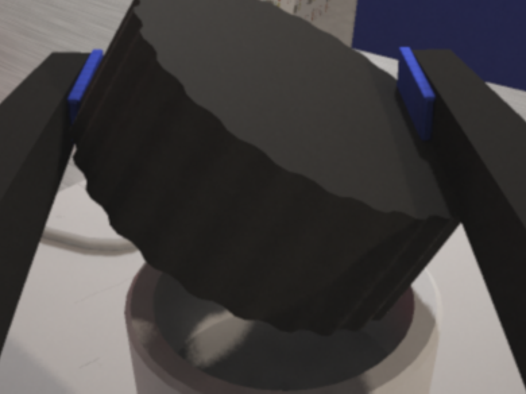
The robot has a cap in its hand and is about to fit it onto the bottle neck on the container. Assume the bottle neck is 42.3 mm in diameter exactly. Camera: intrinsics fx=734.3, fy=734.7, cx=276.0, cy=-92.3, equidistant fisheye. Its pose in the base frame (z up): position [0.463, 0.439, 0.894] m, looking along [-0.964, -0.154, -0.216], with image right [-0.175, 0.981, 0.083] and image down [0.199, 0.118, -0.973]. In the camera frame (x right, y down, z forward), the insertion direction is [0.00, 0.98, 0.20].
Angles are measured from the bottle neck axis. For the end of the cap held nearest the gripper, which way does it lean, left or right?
right
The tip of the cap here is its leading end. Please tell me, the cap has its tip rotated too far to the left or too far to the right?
Too far to the left.
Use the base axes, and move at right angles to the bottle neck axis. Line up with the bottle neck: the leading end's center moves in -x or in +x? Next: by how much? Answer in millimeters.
4 mm +x
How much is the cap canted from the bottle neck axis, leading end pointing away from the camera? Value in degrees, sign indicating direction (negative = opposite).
-1
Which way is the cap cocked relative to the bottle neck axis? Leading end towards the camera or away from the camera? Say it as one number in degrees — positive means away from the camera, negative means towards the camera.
-1
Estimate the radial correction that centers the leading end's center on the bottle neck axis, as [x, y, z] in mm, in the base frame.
[4.5, 6.1, 0.5]
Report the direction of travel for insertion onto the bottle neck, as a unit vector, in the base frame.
[0.00, 0.08, -1.00]
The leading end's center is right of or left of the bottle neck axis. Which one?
left
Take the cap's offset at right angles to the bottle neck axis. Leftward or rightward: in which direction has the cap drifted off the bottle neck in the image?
Leftward
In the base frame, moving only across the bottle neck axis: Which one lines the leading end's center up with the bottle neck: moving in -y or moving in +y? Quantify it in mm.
6 mm +y
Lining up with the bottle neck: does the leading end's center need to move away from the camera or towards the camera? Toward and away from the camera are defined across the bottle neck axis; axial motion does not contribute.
towards
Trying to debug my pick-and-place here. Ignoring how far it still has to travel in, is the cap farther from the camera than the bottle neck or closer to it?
Farther
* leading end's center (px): (243, 193)
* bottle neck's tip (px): (283, 295)
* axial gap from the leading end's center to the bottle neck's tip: 13 mm
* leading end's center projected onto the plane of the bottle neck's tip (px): (245, 270)
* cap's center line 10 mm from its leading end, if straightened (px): (242, 127)
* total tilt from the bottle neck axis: 29°
